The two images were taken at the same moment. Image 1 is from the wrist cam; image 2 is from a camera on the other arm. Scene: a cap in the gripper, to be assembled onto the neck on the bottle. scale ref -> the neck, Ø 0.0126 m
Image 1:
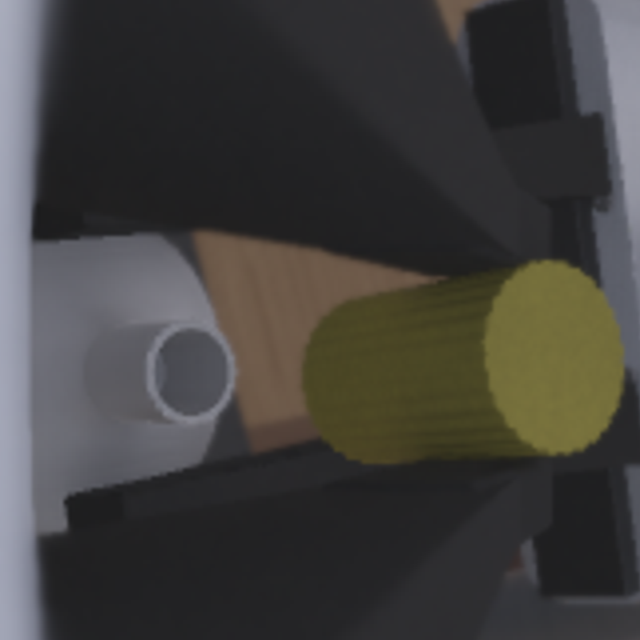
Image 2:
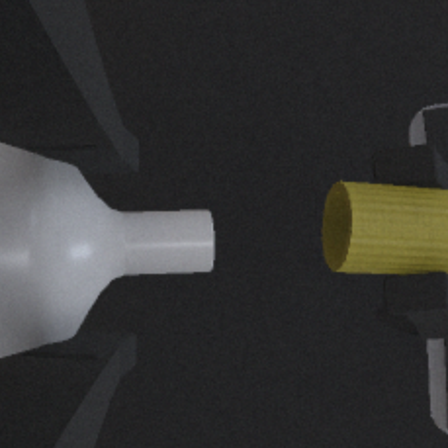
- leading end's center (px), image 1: x=370, y=380
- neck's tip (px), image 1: x=191, y=372
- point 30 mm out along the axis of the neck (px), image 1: x=334, y=371
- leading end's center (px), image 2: x=336, y=226
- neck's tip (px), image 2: x=209, y=240
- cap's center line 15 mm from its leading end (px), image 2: x=403, y=230
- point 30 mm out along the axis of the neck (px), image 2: x=346, y=236
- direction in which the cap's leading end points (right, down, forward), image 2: [-1.00, -0.04, -0.09]
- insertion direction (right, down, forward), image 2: [-0.99, 0.03, -0.10]
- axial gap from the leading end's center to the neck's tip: 25 mm
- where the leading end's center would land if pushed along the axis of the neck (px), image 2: x=216, y=229
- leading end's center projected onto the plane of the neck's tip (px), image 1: x=252, y=379
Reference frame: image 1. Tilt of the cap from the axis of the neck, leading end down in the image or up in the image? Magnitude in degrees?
4° down
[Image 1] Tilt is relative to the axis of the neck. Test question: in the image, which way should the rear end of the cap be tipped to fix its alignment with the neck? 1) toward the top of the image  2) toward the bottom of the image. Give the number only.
2
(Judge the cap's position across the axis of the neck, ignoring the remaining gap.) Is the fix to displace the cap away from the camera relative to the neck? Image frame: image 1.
No
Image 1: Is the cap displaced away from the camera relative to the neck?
Yes
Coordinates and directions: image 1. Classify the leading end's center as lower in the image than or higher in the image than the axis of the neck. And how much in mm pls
1 mm lower
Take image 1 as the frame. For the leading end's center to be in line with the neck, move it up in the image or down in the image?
up
